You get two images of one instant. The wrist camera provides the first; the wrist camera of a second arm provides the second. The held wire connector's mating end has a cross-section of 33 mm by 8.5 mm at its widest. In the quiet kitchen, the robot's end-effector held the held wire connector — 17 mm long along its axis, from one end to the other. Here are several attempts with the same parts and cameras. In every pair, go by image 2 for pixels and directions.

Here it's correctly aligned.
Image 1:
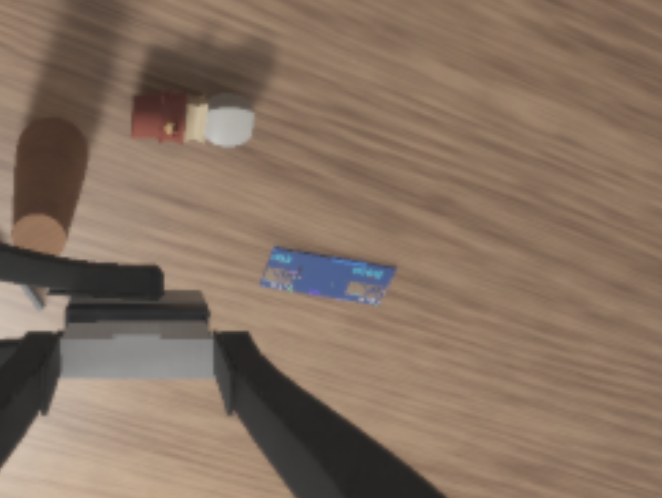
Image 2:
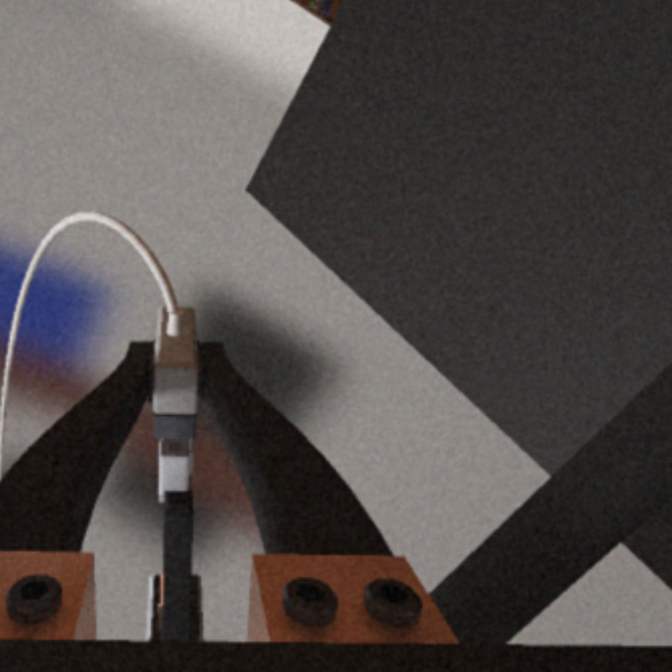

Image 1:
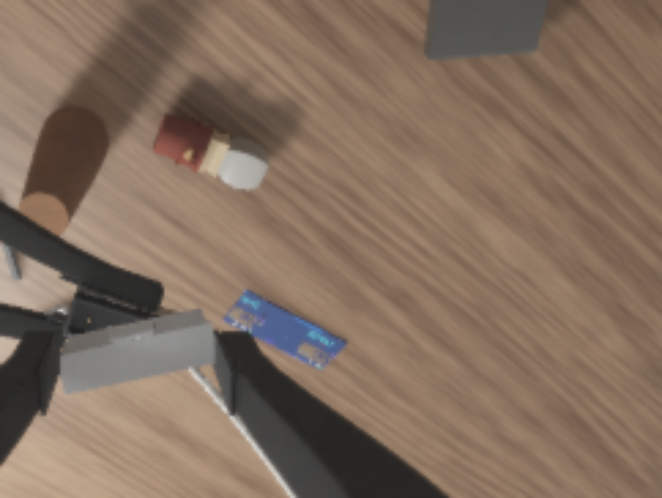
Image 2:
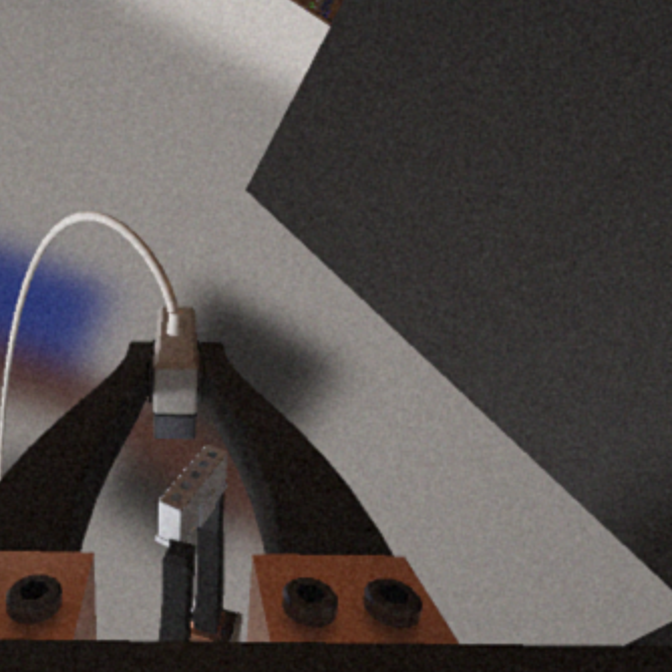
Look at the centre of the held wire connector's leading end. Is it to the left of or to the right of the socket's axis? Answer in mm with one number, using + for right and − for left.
6.8

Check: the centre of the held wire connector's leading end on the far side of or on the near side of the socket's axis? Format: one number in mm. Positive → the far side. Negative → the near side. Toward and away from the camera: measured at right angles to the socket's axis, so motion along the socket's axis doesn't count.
0.3

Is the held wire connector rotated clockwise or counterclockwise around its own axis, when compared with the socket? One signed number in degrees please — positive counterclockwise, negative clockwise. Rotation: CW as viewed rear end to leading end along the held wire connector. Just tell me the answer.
30.3

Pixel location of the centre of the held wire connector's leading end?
[195, 474]

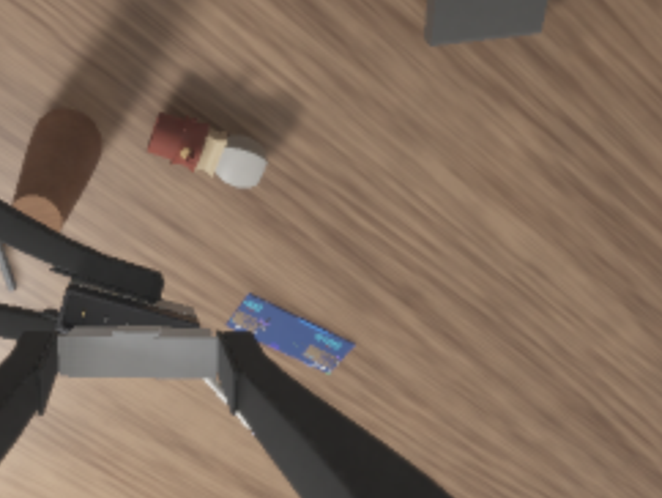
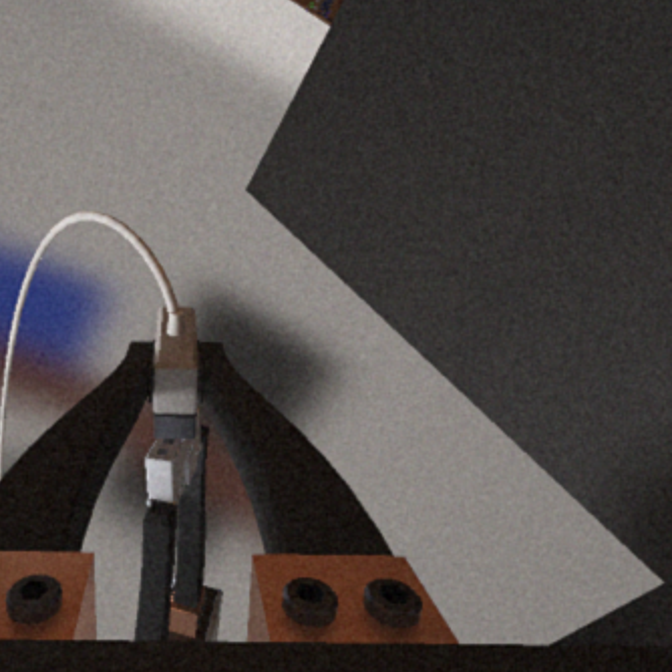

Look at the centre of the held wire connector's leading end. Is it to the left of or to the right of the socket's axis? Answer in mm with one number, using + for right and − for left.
-0.2

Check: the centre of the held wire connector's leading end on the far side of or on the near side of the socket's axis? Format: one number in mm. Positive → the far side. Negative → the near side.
3.5

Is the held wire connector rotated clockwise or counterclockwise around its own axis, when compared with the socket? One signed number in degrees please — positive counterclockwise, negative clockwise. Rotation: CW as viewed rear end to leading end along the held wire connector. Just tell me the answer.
15.9

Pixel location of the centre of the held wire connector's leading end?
[174, 430]

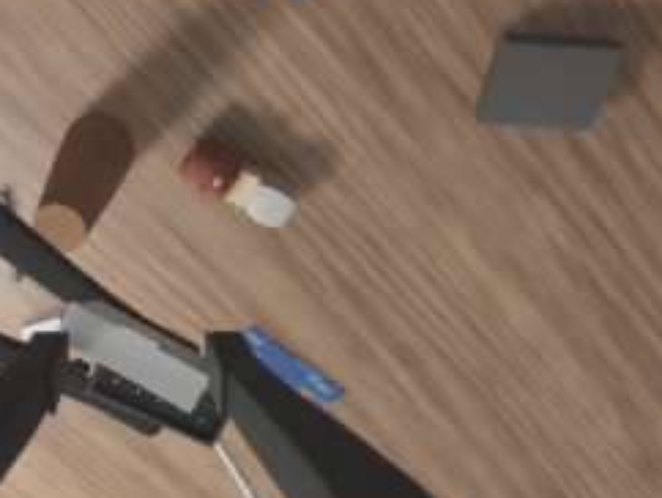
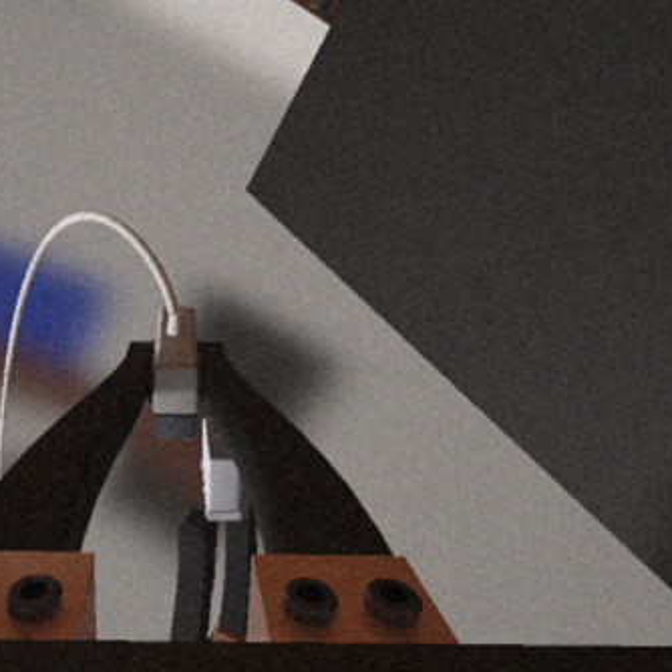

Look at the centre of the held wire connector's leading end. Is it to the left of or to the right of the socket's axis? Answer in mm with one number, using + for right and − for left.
13.7

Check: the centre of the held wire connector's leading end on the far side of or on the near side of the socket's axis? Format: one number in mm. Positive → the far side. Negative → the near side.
-8.9

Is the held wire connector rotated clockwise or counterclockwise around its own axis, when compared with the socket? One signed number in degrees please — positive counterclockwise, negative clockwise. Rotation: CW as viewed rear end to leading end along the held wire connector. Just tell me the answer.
0.2

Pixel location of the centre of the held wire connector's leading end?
[220, 436]

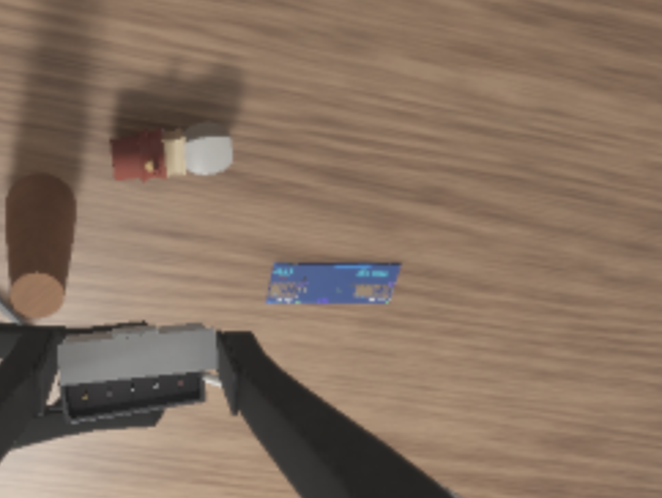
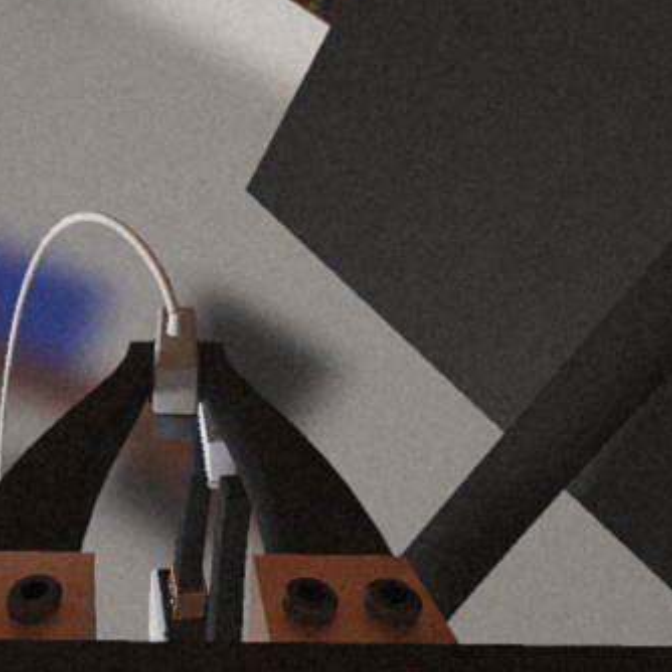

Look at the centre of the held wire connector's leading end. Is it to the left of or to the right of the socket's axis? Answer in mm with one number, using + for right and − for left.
12.1

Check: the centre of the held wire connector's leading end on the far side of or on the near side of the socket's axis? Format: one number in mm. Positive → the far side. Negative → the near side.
3.3

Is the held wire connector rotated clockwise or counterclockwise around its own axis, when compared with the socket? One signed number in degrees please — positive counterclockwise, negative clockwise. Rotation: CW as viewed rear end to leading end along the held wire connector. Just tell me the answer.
-3.5

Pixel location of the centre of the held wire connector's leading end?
[214, 407]
